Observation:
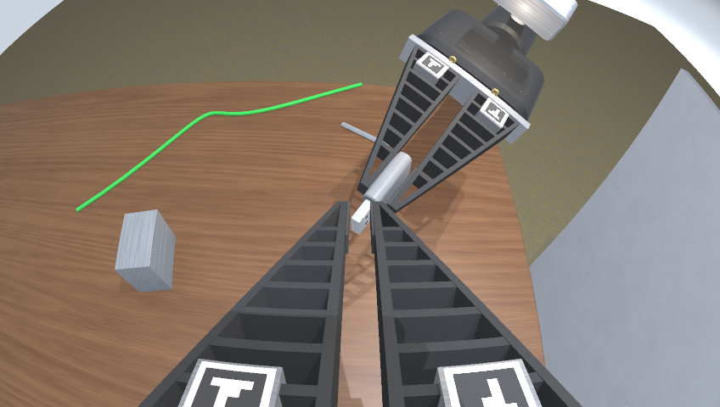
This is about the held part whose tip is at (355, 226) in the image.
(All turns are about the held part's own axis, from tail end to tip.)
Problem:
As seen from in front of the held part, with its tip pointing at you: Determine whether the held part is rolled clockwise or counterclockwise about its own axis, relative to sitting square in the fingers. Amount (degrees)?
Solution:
counterclockwise, 16.6°
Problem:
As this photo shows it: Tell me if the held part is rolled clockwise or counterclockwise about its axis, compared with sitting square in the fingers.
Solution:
counterclockwise
